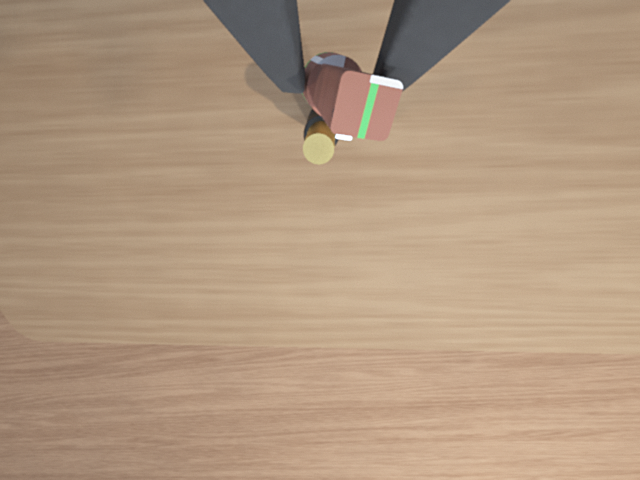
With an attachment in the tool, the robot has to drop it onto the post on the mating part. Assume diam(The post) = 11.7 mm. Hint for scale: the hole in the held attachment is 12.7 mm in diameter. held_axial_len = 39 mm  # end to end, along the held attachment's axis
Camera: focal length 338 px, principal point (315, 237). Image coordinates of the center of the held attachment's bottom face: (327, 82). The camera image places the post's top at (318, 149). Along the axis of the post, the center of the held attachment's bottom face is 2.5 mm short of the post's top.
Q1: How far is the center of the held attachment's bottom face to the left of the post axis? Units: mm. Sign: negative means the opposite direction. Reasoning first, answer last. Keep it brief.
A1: Leading end at (327, 82), post at (318, 149)
Gap along the axis ≈ 2.5 mm
Pushed straight on, it lands at (327, 81)
Its miss has a component of 8.6 px right
Scale that way ≈ 2.79 px/mm
Offset = 8.6 / 2.79 = 3.1 mm
Answer: -3.1
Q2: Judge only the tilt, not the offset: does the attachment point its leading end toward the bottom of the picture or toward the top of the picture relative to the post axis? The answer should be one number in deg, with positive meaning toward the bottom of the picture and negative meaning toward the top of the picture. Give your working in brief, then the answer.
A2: Leading end at (327, 82)
30 mm back along its center line: (354, 100)
If it were straight, that would be at (323, 99)
The difference has a component of 1.8 px toward the bottom of the picture
At about 4.12 px/mm, that's 1.8 / 4.12 = 0.4 mm
Its back end leans asin(0.4 / 30) = 1° that way, so its leading end points toward the top of the picture
Answer: -1
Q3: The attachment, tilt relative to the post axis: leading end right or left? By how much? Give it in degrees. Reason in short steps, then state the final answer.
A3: Leading end at (327, 82)
30 mm back along its center line: (354, 100)
If it were straight, that would be at (323, 99)
The difference has a component of 31.3 px right
At about 3.87 px/mm, that's 31.3 / 3.87 = 8.1 mm
Its back end leans asin(8.1 / 30) = 16° that way, so its leading end points left
Answer: Left, 16°
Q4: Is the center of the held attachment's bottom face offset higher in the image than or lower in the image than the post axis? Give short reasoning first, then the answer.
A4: Leading end at (327, 82), post at (318, 149)
Gap along the axis ≈ 2.5 mm
Pushed straight on, it lands at (327, 81)
Its miss has a component of 67.5 px toward the top of the picture
Scale that way ≈ 2.9 px/mm
Offset = 67.5 / 2.9 = 23.3 mm
Answer: Higher
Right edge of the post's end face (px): (334, 149)
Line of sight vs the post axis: 18°
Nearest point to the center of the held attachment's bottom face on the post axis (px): (318, 151)
